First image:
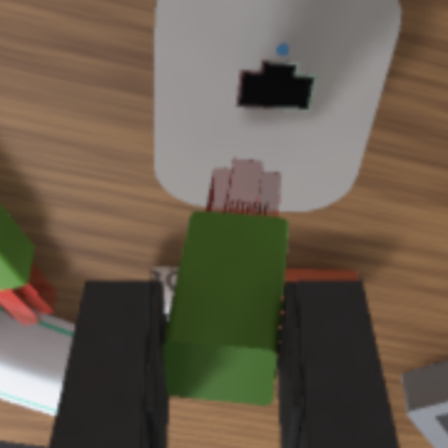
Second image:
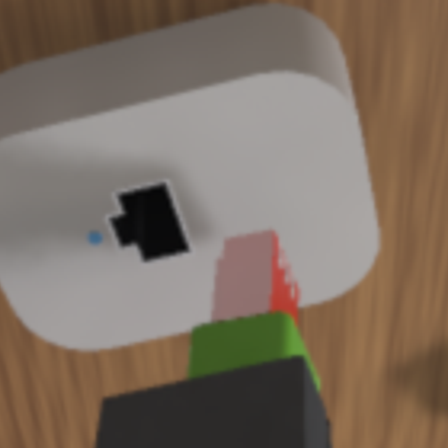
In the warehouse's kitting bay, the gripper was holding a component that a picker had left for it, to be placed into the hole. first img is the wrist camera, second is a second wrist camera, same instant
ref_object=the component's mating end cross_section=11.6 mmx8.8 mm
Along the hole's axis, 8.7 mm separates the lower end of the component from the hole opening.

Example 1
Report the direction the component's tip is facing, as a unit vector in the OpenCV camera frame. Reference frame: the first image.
[0.11, -0.71, 0.70]

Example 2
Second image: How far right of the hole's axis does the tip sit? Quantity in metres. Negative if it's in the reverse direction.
0.014

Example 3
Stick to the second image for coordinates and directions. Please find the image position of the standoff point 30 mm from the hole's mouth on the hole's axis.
[154, 382]

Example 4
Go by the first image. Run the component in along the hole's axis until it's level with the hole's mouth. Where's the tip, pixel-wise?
[246, 149]

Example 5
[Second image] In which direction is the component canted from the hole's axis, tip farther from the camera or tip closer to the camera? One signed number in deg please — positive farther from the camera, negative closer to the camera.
-8

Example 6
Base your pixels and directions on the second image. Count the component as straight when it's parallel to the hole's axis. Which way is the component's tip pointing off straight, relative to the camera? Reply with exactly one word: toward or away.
toward

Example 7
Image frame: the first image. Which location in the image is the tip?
[247, 184]

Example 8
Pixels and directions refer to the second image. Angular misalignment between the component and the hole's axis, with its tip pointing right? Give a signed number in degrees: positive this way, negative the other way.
6

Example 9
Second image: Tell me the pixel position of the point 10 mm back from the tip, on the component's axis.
[259, 322]

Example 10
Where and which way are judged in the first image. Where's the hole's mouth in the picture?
[276, 91]

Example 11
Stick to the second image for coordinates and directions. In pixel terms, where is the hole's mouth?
[154, 223]

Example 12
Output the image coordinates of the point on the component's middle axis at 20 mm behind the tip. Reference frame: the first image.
[235, 262]

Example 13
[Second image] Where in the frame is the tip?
[262, 262]

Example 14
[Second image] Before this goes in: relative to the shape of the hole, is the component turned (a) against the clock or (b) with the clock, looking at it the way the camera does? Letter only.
a

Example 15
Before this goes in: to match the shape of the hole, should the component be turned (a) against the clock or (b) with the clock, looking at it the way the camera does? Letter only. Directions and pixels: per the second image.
b

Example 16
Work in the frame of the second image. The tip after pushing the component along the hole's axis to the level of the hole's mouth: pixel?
[258, 221]
